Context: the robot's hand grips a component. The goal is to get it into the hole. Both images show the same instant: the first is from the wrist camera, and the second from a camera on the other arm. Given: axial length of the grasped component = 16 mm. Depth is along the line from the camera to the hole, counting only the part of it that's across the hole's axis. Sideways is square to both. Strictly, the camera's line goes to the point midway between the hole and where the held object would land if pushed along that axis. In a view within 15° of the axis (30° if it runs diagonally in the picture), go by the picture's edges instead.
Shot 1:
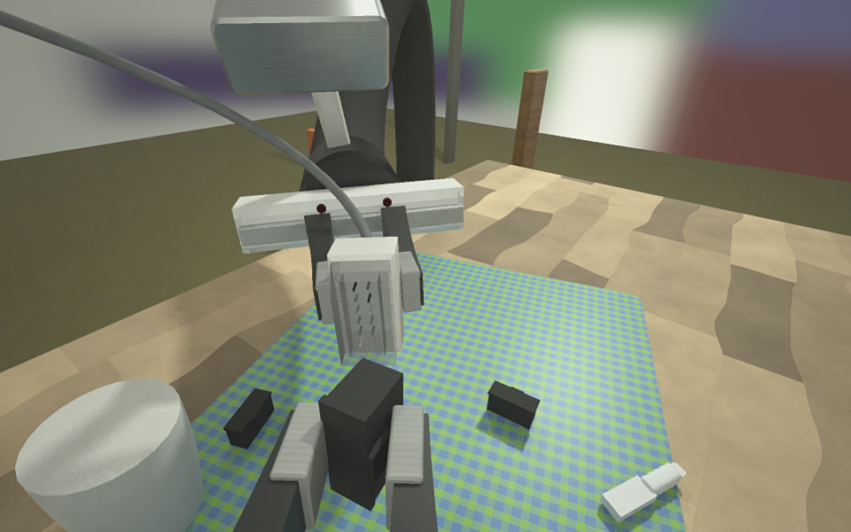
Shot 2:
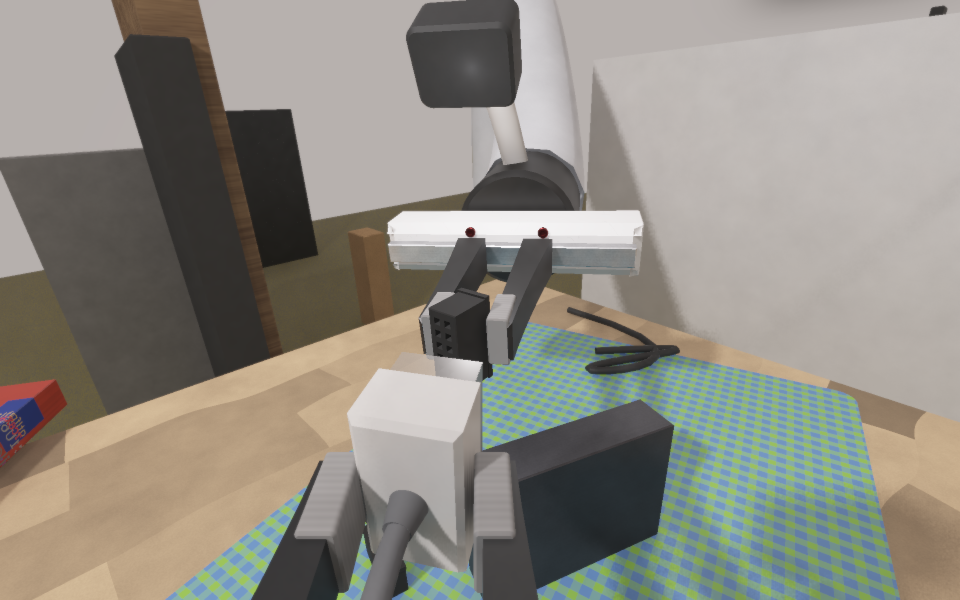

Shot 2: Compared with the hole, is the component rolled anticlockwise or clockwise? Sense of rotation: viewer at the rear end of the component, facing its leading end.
clockwise
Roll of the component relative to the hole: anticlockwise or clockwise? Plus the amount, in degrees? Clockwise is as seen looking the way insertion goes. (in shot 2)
4° clockwise
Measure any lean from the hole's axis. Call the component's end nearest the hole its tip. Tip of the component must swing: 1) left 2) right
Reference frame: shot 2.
2
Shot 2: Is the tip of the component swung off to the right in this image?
No.
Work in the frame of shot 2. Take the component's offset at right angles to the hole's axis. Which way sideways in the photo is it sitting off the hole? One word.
left
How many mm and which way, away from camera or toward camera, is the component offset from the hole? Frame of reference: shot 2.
7.1 mm away from the camera.
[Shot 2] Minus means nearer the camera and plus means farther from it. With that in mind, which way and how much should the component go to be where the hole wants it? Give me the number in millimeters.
-7.1 mm
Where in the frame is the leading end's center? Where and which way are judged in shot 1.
(384, 407)
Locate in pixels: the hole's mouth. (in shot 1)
(363, 321)
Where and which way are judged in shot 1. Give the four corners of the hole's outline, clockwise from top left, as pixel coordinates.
(338, 282), (377, 281), (384, 357), (350, 358)
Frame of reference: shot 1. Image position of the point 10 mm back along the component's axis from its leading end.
(361, 438)
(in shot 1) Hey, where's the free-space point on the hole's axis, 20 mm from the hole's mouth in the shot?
(352, 364)
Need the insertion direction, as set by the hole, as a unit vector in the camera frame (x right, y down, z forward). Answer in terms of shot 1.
[0.00, -0.45, 0.89]
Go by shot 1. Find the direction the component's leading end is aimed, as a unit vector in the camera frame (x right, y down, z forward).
[0.44, -0.42, 0.79]
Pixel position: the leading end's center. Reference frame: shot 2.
(444, 353)
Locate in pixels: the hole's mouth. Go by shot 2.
(444, 419)
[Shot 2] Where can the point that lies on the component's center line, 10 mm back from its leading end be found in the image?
(465, 339)
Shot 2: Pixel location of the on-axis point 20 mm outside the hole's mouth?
(465, 370)
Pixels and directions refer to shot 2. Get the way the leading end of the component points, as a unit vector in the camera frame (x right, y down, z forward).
[-0.62, 0.35, -0.70]
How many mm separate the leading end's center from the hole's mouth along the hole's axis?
31.9 mm
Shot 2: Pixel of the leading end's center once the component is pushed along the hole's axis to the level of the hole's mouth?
(407, 425)
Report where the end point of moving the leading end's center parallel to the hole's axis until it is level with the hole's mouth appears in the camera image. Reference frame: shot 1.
(394, 331)
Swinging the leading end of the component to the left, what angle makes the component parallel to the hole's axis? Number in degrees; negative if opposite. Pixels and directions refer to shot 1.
25
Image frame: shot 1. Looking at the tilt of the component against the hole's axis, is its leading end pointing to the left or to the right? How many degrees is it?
25° right
